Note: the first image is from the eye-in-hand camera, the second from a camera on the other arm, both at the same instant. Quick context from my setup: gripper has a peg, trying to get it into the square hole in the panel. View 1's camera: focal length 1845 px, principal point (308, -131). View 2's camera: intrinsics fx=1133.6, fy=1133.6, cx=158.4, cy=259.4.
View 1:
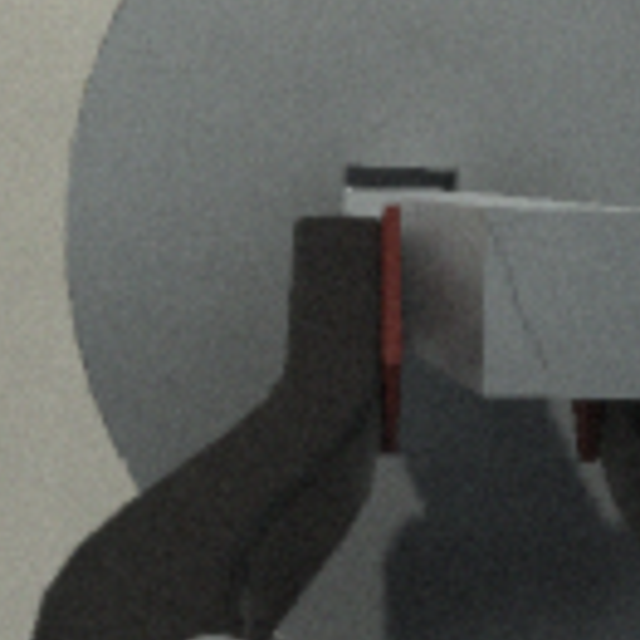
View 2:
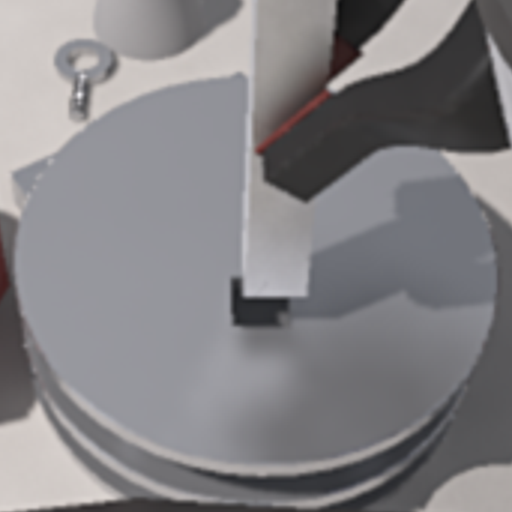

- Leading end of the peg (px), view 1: (401, 249)
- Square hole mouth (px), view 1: (399, 225)
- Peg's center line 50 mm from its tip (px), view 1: (512, 283)
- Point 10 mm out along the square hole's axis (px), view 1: (402, 231)
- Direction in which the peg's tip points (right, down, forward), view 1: [-0.11, 0.15, 0.98]
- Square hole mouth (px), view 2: (261, 302)
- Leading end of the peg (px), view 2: (273, 274)
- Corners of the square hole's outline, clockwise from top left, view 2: (230, 277), (289, 278), (292, 328), (231, 326)
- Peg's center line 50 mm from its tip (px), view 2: (288, 60)
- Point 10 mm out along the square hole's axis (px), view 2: (264, 272)
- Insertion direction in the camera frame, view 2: [0.00, 0.59, 0.81]
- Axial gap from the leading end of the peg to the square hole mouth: 9.8 mm
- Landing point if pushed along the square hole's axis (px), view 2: (269, 302)
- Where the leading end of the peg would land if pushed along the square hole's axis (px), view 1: (398, 242)
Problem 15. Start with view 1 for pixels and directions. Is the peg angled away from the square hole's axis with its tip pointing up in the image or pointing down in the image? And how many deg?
Down, 1°
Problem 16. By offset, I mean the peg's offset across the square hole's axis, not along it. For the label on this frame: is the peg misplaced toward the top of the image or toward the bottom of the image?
Bottom
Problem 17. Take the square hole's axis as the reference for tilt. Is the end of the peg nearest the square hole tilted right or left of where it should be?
left
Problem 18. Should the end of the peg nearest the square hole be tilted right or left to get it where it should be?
right
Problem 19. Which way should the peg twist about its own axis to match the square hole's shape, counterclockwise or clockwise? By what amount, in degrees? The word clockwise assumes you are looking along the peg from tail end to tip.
0°
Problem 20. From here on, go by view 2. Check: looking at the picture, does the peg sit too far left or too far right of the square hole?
Too far right
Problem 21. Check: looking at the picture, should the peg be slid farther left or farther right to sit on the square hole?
Farther left
